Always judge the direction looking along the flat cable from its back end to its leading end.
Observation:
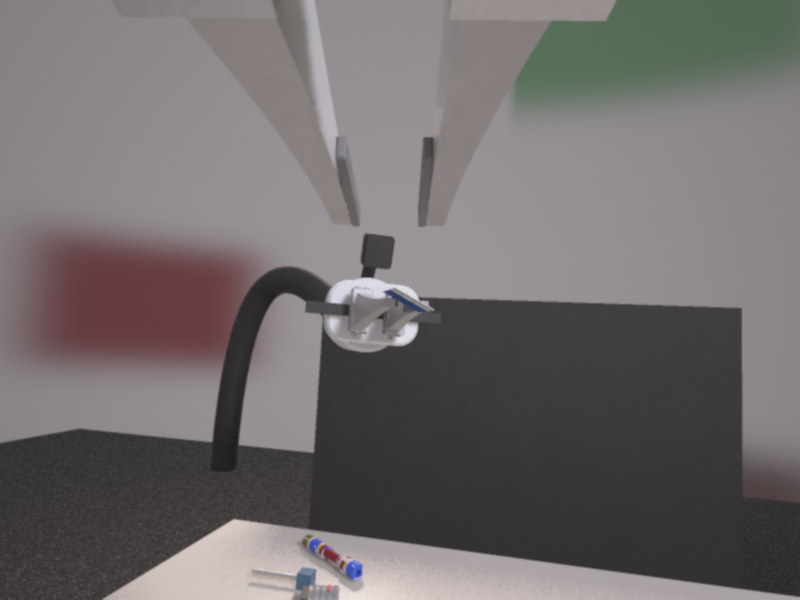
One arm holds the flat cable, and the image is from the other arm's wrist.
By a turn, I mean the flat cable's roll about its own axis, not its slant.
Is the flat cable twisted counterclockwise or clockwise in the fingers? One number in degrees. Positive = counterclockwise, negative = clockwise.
23
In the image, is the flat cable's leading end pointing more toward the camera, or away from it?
toward
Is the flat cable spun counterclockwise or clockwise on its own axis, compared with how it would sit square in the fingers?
counterclockwise
